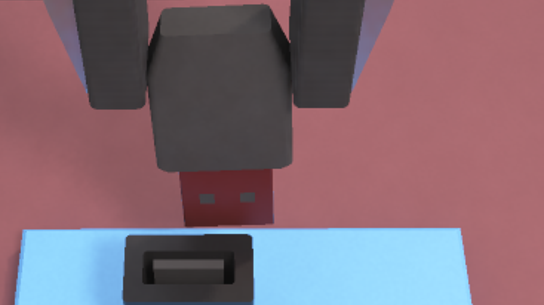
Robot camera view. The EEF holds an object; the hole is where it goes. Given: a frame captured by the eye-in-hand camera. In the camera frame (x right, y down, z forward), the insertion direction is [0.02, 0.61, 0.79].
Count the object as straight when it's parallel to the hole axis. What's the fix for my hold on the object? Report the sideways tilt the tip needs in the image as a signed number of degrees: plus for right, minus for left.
-3°
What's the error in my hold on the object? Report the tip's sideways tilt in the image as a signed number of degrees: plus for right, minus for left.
3°
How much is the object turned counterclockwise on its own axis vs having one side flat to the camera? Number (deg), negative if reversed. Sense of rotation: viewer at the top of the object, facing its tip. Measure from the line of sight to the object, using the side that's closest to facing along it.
-3
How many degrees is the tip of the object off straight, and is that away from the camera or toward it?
13°, toward the camera
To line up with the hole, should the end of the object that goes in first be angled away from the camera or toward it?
away
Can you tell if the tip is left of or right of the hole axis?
Right
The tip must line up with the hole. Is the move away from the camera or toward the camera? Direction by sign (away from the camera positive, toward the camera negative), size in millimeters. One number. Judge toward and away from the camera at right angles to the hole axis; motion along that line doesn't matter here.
-5.8
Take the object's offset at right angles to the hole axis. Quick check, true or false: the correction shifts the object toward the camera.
True
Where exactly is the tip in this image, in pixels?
[229, 214]
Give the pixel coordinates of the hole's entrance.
[188, 267]
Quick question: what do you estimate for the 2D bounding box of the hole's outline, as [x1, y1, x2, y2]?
[141, 250, 234, 284]
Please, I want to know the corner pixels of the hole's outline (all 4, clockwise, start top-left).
[143, 251], [234, 250], [234, 284], [141, 284]
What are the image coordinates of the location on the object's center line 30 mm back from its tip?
[217, 44]
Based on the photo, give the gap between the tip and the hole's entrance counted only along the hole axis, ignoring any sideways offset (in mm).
4.1 mm
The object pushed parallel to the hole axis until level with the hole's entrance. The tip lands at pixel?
[229, 228]
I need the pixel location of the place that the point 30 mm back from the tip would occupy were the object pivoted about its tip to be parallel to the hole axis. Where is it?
[230, 85]
